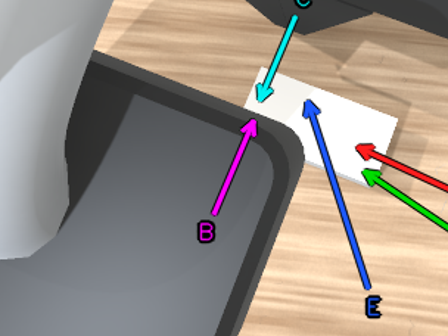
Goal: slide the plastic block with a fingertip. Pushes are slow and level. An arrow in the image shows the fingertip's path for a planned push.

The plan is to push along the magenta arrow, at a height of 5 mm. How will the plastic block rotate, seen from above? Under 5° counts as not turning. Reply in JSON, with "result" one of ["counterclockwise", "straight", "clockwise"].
{"result": "clockwise"}
